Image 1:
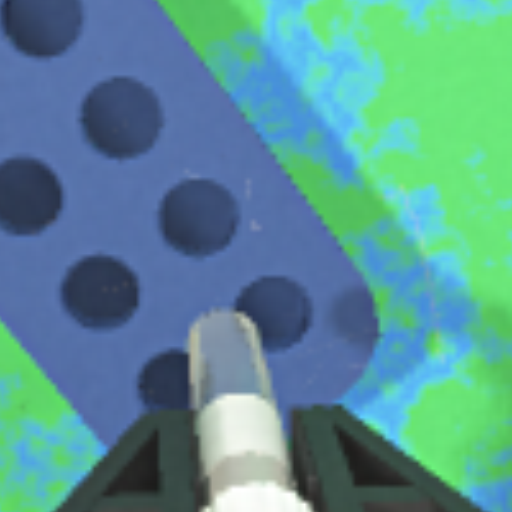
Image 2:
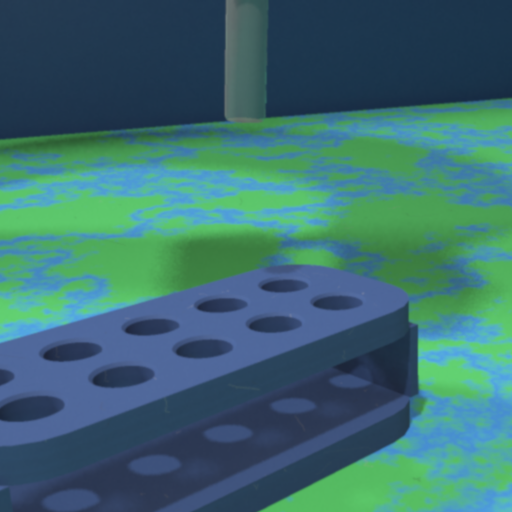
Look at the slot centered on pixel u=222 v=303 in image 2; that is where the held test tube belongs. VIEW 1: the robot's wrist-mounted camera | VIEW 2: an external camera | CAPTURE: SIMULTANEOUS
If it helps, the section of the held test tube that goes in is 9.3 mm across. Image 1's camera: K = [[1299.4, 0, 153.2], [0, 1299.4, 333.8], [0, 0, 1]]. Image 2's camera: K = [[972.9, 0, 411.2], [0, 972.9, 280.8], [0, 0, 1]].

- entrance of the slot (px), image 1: (198, 221)
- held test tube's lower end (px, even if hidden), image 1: (223, 341)
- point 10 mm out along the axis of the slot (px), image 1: (200, 232)
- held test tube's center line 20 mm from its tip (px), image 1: (233, 399)
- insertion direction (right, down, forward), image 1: [0.01, -0.25, 0.97]
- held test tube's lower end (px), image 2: (245, 120)
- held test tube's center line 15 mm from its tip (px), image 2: (246, 54)
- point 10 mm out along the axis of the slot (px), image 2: (219, 264)
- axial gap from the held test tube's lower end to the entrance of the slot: 43.9 mm
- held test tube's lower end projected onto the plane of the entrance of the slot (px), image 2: (255, 298)
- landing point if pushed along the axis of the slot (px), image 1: (210, 270)
